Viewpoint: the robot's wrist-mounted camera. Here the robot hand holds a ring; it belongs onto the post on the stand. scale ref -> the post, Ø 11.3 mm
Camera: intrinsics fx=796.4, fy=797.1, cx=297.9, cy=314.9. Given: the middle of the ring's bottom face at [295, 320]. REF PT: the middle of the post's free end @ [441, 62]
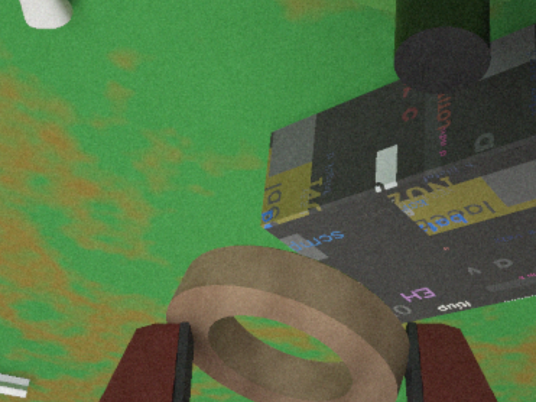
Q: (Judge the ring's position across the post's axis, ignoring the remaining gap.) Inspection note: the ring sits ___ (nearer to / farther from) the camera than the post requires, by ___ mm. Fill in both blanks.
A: Farther from, 2.3 mm

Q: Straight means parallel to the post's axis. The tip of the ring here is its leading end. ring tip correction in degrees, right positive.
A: -14

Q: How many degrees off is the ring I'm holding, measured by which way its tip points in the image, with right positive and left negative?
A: 14°

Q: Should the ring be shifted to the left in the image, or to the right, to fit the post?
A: It should be shifted to the right.

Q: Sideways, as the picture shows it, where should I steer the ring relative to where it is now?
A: Further right

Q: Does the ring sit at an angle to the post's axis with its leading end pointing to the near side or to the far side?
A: far side

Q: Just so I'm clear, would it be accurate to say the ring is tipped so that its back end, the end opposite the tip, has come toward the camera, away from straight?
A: Yes

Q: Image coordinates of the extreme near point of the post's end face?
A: [447, 26]

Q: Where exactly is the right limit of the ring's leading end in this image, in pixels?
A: [410, 352]

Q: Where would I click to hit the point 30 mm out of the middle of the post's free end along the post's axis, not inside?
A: [439, 289]

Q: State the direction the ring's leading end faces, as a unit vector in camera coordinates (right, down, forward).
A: [0.33, -0.80, 0.49]

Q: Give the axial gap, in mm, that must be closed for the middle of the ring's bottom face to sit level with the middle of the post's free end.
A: 33.3 mm

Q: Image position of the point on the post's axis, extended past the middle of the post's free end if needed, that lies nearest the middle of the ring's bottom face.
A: [439, 319]

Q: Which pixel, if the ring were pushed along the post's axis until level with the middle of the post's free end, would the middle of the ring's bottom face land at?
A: [317, 72]

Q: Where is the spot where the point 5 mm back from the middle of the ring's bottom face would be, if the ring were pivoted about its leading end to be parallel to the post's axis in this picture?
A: [291, 365]

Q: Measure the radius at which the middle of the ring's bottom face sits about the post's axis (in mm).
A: 14.9 mm
